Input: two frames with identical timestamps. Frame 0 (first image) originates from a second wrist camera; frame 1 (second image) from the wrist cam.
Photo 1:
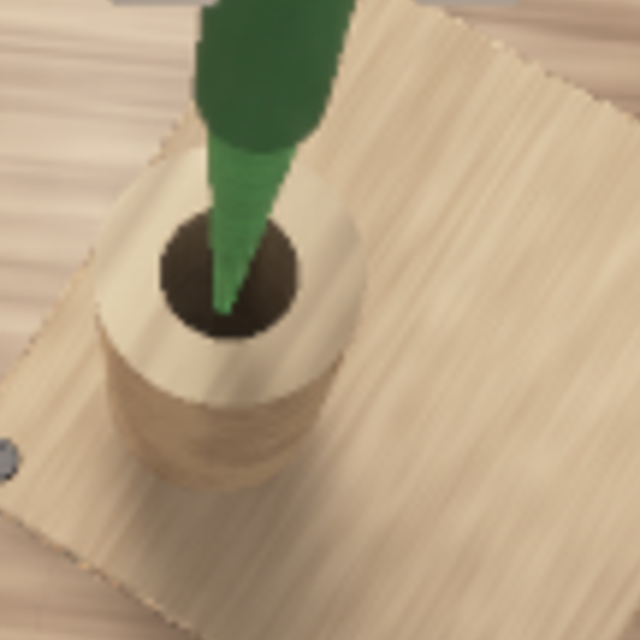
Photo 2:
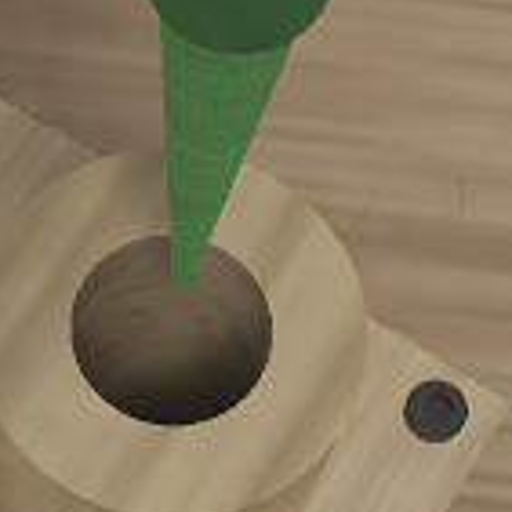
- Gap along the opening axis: 1.1 mm
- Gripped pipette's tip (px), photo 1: (222, 306)
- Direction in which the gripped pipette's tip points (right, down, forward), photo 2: [0.00, 0.23, 0.97]
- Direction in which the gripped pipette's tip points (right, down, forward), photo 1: [0.00, 0.23, 0.97]
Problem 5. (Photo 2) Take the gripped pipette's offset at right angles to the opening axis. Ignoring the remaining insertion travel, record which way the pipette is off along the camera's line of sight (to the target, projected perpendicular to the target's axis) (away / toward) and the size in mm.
Away, 3.9 mm
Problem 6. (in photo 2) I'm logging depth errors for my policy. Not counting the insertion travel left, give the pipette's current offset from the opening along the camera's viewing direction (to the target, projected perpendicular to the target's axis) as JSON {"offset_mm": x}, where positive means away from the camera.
{"offset_mm": 3.9}
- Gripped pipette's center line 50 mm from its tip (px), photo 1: (264, 73)
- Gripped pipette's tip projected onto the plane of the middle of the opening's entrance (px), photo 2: (181, 278)
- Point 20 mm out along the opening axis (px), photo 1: (238, 203)
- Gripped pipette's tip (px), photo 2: (183, 273)
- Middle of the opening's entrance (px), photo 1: (229, 273)
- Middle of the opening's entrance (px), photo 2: (171, 329)
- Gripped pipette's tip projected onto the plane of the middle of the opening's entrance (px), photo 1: (222, 309)
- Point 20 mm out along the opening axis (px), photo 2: (196, 219)
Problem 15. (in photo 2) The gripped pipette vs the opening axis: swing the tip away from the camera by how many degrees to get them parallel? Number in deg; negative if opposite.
-2
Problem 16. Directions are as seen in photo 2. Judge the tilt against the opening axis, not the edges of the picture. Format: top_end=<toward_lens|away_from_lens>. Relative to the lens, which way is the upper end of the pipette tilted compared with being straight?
top_end=toward_lens
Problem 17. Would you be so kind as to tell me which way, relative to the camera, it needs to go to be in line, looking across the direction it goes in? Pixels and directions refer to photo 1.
Away from the camera
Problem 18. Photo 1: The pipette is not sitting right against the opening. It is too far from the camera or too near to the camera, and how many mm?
Too near to the camera, by 3.9 mm.
